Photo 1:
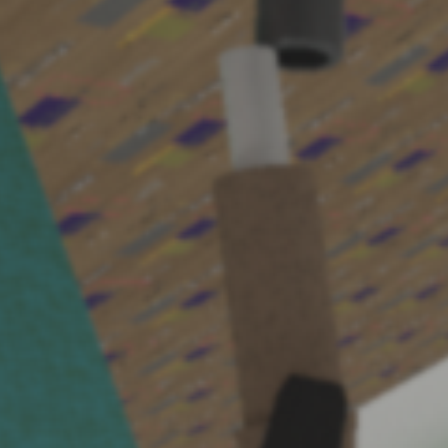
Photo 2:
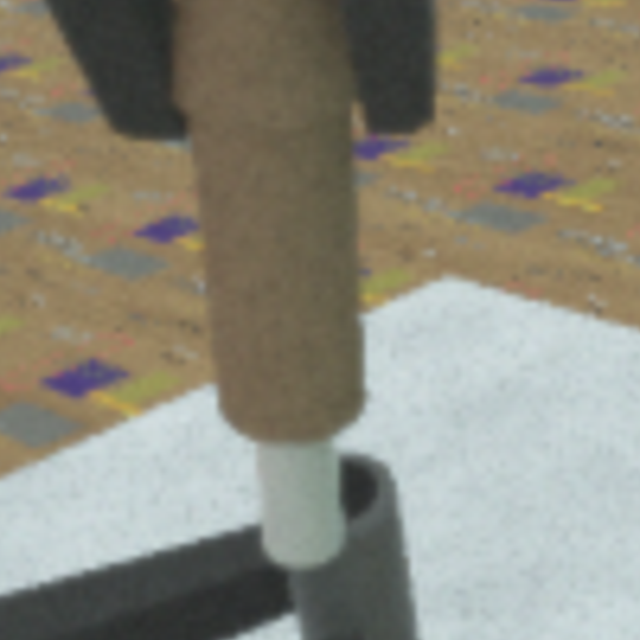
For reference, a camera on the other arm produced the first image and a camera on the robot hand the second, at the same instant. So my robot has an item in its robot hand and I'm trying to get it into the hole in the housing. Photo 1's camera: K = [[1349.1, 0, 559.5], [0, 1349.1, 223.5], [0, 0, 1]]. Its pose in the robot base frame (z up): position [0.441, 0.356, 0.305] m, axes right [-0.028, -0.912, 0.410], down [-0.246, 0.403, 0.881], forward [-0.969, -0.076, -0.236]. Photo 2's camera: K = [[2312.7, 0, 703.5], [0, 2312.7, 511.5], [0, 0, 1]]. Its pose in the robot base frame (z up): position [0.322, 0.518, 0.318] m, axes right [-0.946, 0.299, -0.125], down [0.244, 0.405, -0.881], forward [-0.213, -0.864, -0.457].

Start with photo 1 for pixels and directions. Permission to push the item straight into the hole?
Not yet. Tilt the item's back end 8° left and 4° to the near side, pivoting on its leading end. Shift the item 5.3 mm right and 2.1 mm to the far side. Then slide it straight in.
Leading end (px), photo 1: [246, 54]
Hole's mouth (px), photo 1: [299, 58]
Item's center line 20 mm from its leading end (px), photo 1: [273, 248]
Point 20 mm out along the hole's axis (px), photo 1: [298, 246]
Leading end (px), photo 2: [303, 542]
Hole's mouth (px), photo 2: [334, 491]
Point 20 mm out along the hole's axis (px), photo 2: [297, 289]
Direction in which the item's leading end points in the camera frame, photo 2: [-0.05, 0.77, 0.64]
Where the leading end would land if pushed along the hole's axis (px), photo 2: [304, 548]
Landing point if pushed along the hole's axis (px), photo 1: [247, 48]
